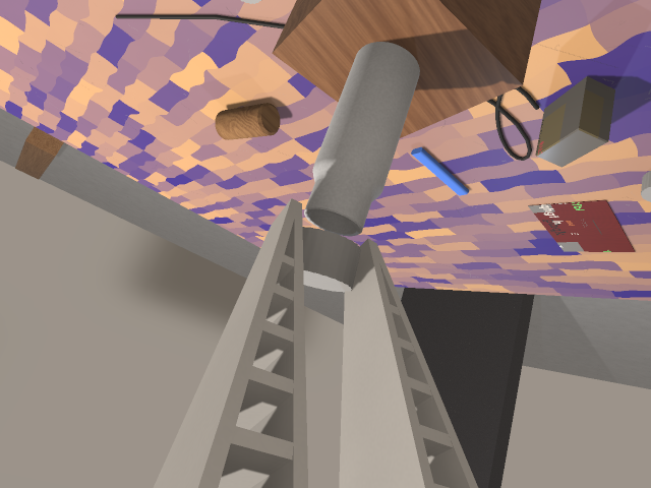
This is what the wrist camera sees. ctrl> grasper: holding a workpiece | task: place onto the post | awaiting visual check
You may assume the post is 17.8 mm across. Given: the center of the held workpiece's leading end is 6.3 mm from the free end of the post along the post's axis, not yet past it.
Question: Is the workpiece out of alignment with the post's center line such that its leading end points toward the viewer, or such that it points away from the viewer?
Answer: Toward
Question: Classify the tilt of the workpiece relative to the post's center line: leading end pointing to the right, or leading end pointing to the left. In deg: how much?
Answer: Left, 5°
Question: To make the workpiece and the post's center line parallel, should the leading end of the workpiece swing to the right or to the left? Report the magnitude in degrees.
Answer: Right, 5°
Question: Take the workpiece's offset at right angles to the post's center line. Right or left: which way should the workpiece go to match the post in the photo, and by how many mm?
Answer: Right, 1.1 mm
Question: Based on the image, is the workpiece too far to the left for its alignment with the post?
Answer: Yes
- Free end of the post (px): (332, 223)
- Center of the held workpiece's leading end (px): (322, 241)
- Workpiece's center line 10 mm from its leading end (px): (313, 274)
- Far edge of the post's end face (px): (329, 232)
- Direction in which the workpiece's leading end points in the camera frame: [0.24, -0.93, 0.28]
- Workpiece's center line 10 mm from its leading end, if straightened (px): (310, 273)
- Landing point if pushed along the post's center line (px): (329, 221)
